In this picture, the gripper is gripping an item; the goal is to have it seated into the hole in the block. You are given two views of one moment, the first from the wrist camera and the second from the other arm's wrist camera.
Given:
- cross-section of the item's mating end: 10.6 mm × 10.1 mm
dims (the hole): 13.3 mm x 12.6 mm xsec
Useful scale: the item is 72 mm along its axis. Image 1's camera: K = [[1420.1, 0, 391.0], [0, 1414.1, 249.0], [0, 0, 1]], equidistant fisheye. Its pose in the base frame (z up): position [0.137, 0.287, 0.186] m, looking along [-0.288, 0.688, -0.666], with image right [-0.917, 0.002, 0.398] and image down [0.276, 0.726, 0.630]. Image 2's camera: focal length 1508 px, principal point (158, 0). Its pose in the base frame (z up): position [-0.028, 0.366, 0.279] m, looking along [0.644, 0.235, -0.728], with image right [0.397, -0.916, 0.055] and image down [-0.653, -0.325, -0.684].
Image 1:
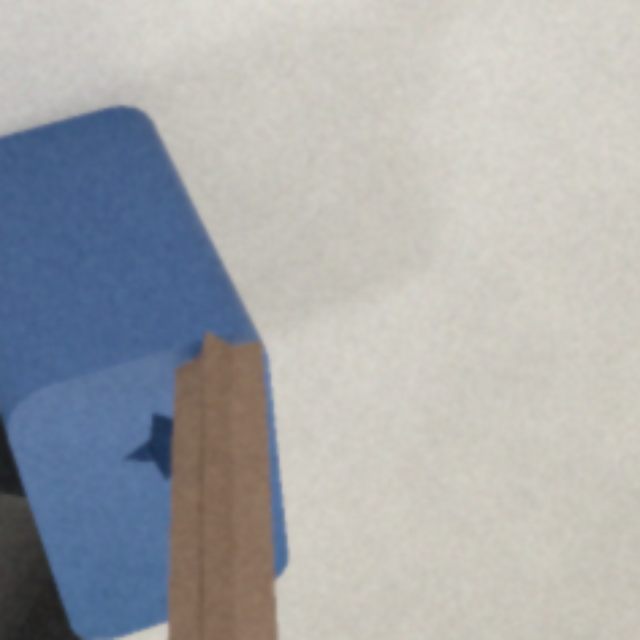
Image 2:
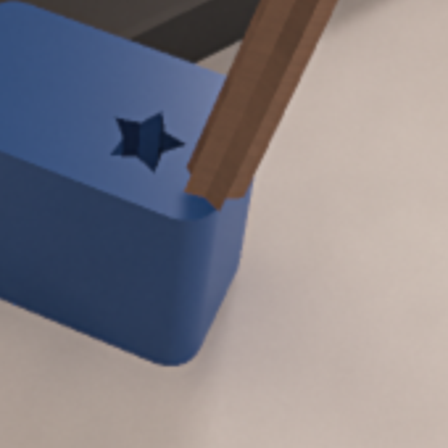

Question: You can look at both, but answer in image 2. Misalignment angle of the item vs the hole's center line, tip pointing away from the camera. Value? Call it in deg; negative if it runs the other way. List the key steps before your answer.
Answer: Tip at (211, 187)
30 mm back along its center line: (277, 43)
If it were straight, that would be at (227, 66)
The difference has a component of 36.2 px further from the camera
At about 5.03 px/mm, that's 36.2 / 5.03 = 7.2 mm
Its rear end leans asin(7.2 / 30) = 14° that way, so its tip points nearer to the camera
Answer: -14
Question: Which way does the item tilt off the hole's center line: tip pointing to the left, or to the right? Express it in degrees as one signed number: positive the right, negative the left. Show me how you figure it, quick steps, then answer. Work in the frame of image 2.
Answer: Tip at (211, 187)
30 mm back along its center line: (277, 43)
If it were straight, that would be at (227, 66)
The difference has a component of 49.0 px to the right
At about 6.73 px/mm, that's 49.0 / 6.73 = 7.3 mm
Its rear end leans asin(7.3 / 30) = 14° that way, so its tip points to the left
Answer: -14
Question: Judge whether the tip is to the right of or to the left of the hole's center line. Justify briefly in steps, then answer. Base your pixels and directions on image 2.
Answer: Tip at (211, 187), hole at (145, 140)
Gap along the axis ≈ 3.0 mm
Pushed straight in, it lands at (209, 198)
Its miss has a component of 70.0 px to the right
Scale that way ≈ 6.05 px/mm
Offset = 70.0 / 6.05 = 11.6 mm
Answer: Right
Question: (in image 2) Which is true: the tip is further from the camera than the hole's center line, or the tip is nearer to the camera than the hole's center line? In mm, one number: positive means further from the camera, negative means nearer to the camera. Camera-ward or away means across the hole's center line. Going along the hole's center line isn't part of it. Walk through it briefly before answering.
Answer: Image 2: tip at (211, 187), hole at (145, 140)
Image 1: tip at (224, 366), hole at (176, 442)
Let g be the gap along the axis, d the offset away from image 2's camera, and s the offset to the right in image 2
s ≈ 11.6 mm
In image 2 it looks -6.8 mm out along the axis: 0.62 g + 0.79 d - 0.03 s = -6.8
In image 1 it looks 8.3 mm across the axis (right is positive): -0.98 d - 0.18 s = 8.3
Solving: g = 3.1 mm, d = -10.6 mm
Answer: -10.6
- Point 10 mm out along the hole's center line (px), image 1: (202, 504)
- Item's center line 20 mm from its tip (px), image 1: (225, 489)
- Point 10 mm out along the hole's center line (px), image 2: (148, 102)
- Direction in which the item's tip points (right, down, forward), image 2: [-0.32, 0.79, 0.53]
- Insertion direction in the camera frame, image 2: [-0.06, 0.68, 0.73]
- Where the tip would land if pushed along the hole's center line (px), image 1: (216, 347)
